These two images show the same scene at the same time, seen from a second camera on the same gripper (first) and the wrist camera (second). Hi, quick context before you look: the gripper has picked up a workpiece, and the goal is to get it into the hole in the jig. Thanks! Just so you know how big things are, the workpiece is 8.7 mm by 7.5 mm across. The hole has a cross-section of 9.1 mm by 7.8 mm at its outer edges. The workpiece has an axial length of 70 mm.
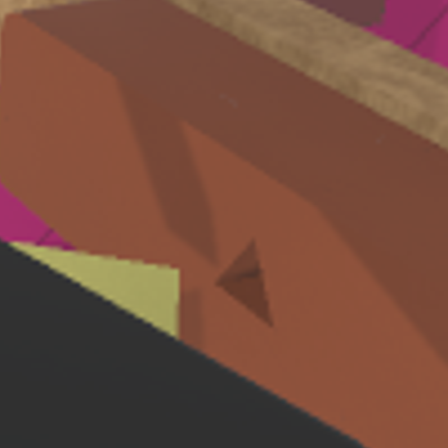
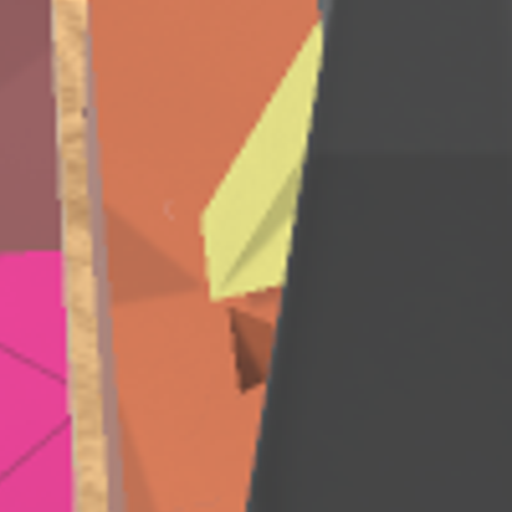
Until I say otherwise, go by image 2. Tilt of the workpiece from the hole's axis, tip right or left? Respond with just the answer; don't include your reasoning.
Left
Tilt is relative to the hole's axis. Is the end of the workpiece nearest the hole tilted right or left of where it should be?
left
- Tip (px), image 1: (158, 311)
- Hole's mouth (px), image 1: (246, 283)
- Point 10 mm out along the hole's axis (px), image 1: (148, 298)
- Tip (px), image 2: (235, 265)
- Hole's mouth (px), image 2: (266, 348)
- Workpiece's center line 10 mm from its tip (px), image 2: (287, 181)
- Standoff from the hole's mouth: 8 mm
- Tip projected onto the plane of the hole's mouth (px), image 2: (229, 334)
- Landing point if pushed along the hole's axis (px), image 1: (233, 299)
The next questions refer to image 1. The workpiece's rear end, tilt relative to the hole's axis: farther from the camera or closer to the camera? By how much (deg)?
14° closer
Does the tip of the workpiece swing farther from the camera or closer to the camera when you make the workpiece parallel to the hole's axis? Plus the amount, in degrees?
14° closer
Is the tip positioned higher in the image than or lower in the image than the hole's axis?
Lower
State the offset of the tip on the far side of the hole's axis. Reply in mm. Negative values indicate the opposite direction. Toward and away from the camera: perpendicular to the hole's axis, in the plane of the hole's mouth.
3
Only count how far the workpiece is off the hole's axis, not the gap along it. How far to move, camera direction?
3 mm toward the camera.
